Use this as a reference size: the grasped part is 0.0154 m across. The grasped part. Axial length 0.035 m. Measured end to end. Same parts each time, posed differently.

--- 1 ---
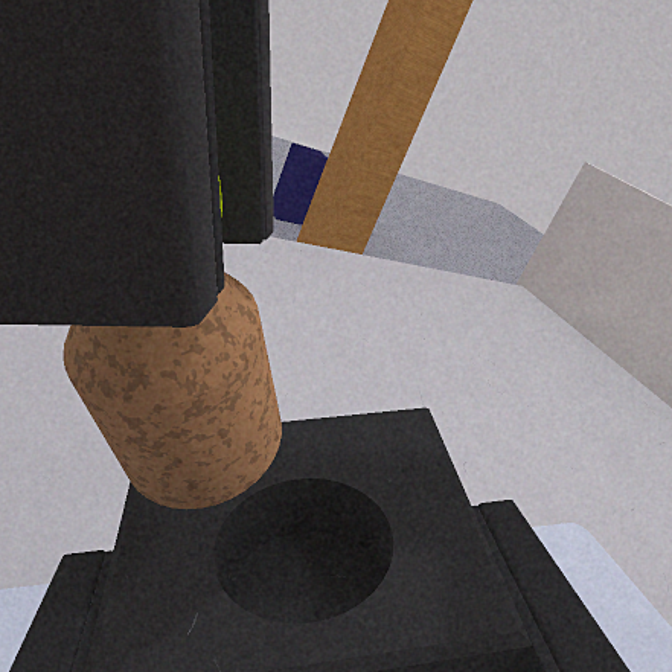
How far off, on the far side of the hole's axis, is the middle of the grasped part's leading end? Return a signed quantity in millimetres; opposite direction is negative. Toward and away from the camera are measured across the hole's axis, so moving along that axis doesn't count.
2.8

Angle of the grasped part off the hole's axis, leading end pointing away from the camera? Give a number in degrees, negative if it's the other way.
17

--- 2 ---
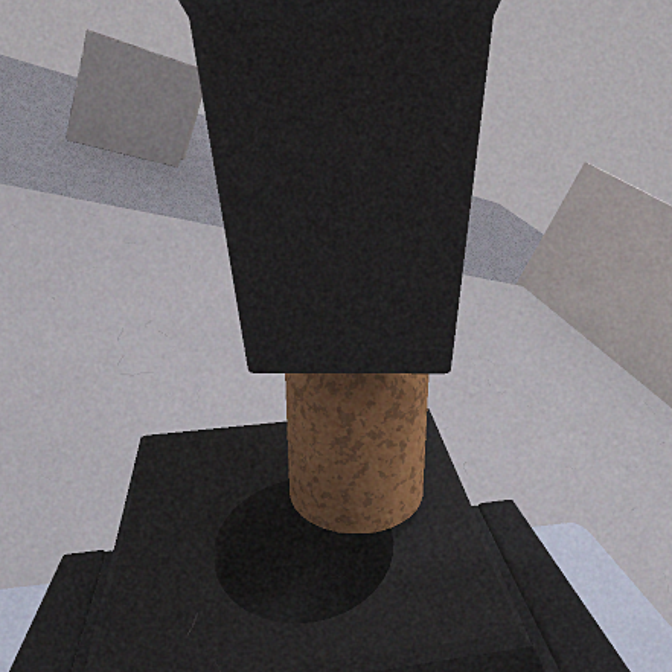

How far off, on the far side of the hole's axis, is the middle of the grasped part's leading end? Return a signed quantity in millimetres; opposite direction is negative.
6.0

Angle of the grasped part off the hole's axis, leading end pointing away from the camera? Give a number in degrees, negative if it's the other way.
-7

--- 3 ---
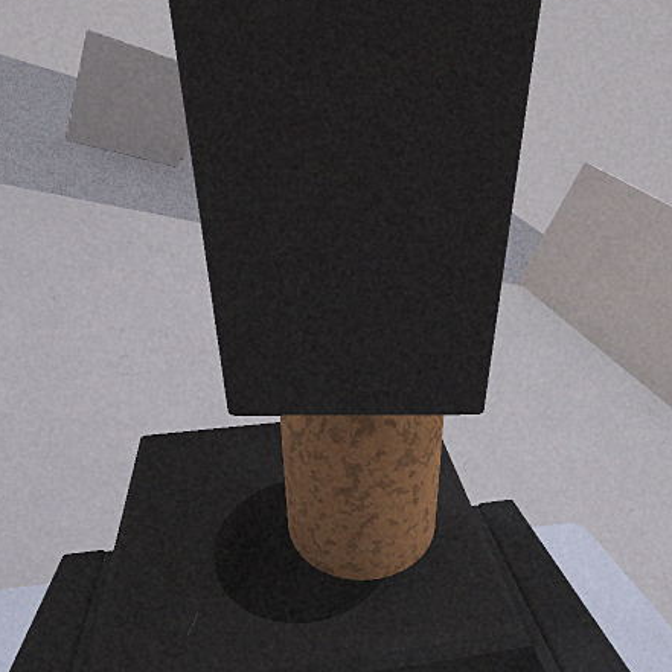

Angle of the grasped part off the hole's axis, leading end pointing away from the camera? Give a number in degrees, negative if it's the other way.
0
